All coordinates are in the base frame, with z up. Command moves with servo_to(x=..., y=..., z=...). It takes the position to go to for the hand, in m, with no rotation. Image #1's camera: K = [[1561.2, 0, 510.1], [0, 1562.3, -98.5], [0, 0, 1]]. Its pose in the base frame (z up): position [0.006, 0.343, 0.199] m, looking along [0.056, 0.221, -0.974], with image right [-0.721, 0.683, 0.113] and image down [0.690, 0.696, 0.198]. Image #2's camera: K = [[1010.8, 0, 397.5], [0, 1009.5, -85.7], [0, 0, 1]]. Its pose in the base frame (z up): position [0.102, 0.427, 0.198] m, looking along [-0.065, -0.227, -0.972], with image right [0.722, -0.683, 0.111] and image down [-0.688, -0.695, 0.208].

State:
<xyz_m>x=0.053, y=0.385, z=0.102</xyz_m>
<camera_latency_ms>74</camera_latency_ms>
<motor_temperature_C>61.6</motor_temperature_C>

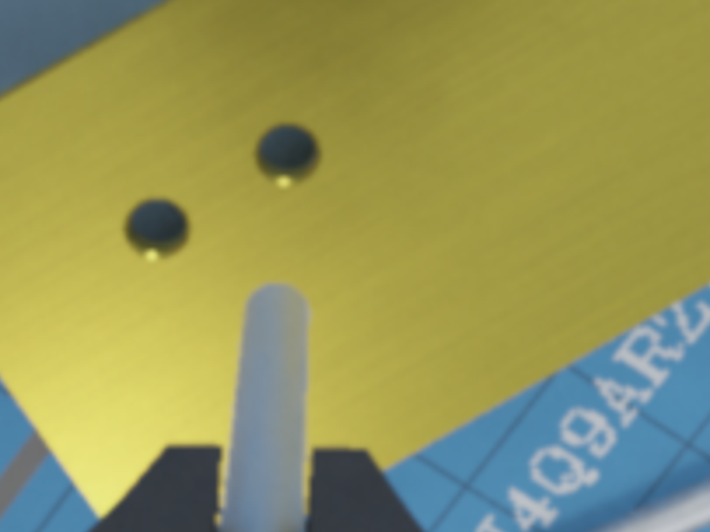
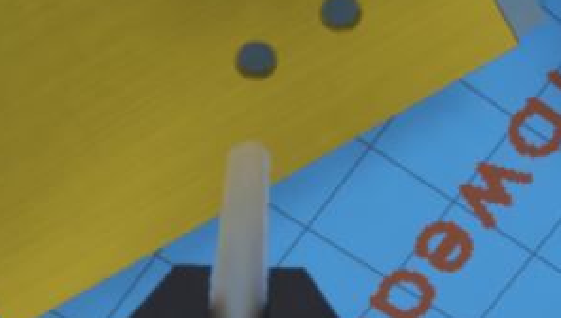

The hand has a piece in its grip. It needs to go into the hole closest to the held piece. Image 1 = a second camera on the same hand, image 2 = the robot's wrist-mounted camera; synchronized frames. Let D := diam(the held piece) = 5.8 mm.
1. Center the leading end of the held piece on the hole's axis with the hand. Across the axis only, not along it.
servo_to(x=0.053, y=0.385, z=0.102)
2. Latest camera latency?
74 ms
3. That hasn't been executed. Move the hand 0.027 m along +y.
servo_to(x=0.053, y=0.412, z=0.102)
